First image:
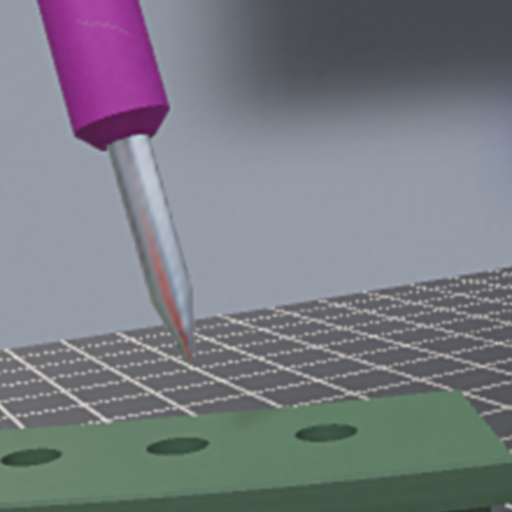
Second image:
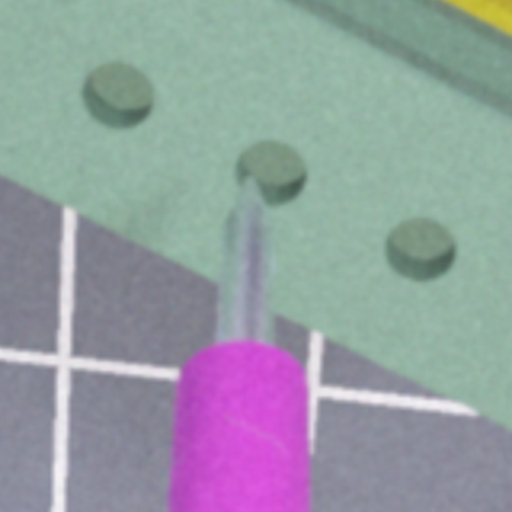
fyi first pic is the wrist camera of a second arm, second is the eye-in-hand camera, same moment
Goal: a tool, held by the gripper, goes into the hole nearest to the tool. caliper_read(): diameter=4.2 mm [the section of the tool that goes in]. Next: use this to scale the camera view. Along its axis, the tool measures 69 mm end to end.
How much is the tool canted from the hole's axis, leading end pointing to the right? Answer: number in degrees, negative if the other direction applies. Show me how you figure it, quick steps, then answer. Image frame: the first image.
Leading end at (190, 361)
30 mm back along its center line: (105, 62)
If it were straight, that would be at (160, 43)
The difference has a component of 57.8 px to the left
At about 10.52 px/mm, that's 57.8 / 10.52 = 5.5 mm
Its tail end leans asin(5.5 / 30) = 11° that way, so its leading end points to the right
Final answer: +11
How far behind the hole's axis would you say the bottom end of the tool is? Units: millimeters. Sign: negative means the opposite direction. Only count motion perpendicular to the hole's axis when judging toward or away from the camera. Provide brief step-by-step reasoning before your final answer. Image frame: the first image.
The first image: leading end at (190, 361), hole at (177, 446)
The second image: leading end at (250, 179), hole at (270, 173)
Let g be the gap along the axis, d the offset away from the first image's camera, and s the offset to the right in the first image
s ≈ 2.1 mm
In the first image it looks 7.9 mm out along the axis: 0.96 g + 0.27 d = 7.9
In the second image it looks 0.9 mm out along the axis: 0.44 g + 0.88 d - 0.17 s = 0.9
Solving: g = 9.1 mm, d = -3.1 mm
Final answer: -3.1
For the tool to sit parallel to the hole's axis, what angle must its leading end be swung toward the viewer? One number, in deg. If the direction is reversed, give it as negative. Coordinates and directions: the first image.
-11
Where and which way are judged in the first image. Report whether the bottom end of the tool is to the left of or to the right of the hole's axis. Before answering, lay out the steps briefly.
Leading end at (190, 361), hole at (177, 446)
Gap along the axis ≈ 9.1 mm
Pushed straight in, it lands at (199, 452)
Its miss has a component of 21.5 px to the right
Scale that way ≈ 10.26 px/mm
Offset = 21.5 / 10.26 = 2.1 mm
Final answer: Right
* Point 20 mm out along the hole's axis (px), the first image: (157, 245)
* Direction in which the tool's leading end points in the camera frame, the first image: [0.28, 0.96, -0.09]
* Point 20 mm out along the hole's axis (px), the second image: (242, 282)
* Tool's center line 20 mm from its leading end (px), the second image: (244, 351)
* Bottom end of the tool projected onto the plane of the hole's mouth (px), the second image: (263, 133)
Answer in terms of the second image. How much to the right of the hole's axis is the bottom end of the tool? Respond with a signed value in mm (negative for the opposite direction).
-1.5
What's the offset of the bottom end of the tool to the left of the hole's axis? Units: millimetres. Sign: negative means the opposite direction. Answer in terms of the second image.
+1.5
